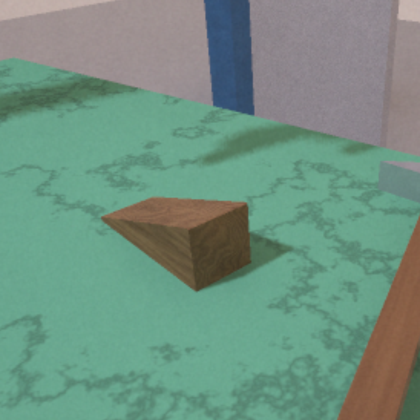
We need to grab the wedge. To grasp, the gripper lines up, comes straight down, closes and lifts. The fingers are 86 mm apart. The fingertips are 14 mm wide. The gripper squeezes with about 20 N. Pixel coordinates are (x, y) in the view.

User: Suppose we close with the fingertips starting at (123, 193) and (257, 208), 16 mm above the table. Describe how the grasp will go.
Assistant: It slips out of the fingers as they lift.
